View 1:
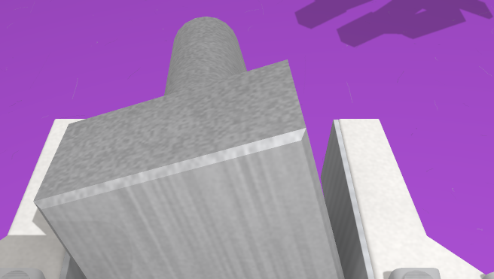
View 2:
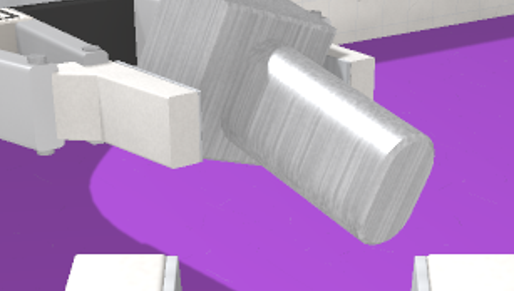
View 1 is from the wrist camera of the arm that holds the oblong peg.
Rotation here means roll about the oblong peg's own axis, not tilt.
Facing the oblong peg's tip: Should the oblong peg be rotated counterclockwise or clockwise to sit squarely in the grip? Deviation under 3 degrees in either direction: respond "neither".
Counterclockwise

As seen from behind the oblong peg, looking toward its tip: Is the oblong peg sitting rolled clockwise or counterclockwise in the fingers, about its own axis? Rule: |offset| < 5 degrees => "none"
Counterclockwise

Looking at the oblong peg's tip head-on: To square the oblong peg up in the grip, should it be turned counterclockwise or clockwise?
Counterclockwise

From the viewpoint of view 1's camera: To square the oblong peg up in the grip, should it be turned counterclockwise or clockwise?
Clockwise
